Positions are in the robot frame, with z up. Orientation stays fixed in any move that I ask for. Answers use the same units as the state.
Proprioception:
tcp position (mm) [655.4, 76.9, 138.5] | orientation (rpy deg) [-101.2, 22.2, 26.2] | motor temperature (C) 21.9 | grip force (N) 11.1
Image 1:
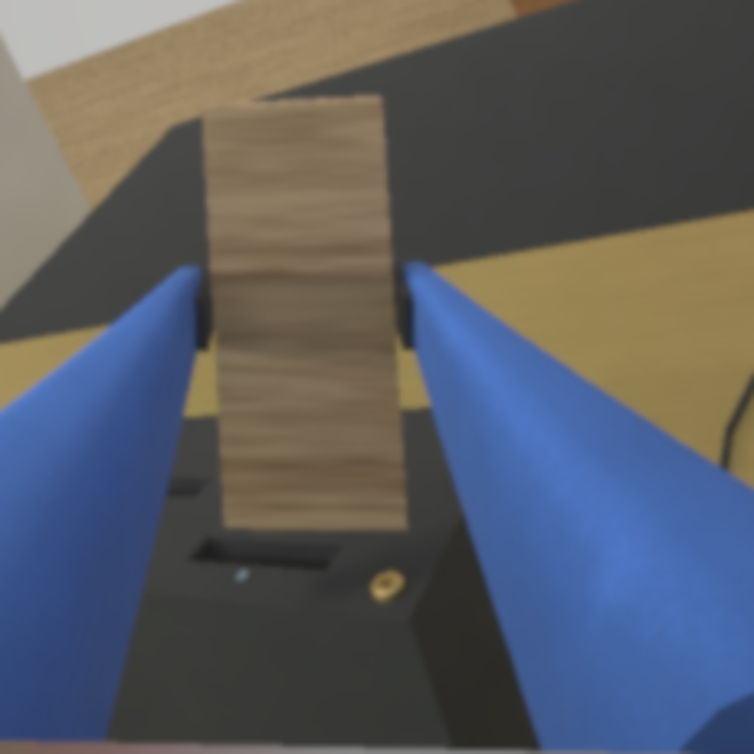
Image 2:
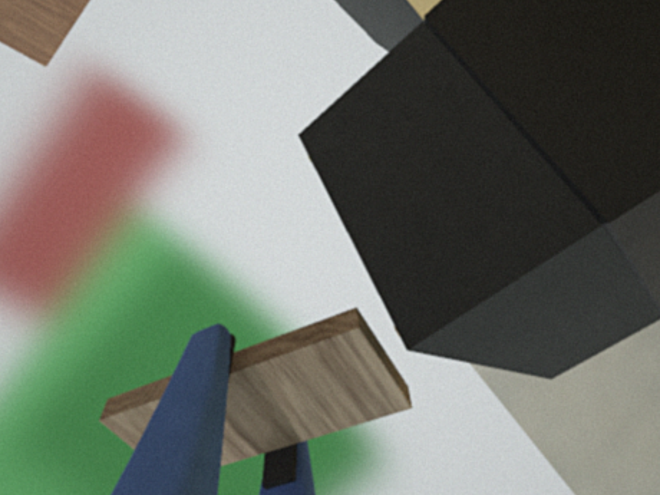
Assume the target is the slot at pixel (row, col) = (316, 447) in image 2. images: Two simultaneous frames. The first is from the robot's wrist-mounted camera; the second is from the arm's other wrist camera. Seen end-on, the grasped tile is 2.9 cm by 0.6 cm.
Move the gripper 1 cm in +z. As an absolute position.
[655.4, 76.9, 148.5]
